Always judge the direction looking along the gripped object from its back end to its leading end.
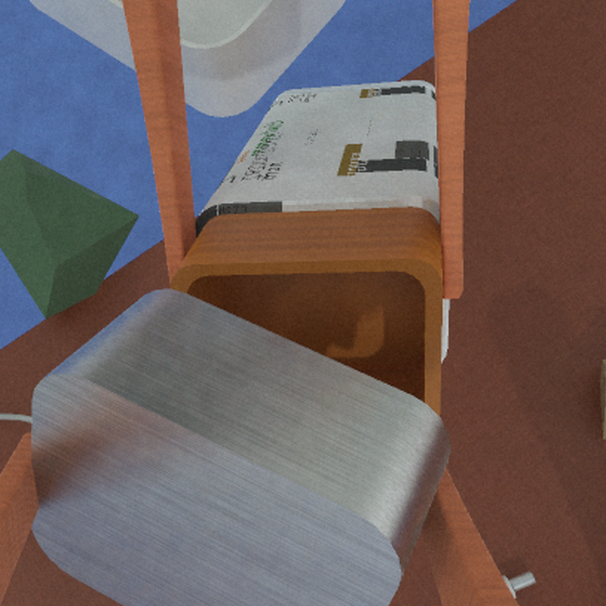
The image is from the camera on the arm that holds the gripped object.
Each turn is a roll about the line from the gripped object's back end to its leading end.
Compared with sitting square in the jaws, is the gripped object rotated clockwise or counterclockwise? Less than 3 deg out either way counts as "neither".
Clockwise
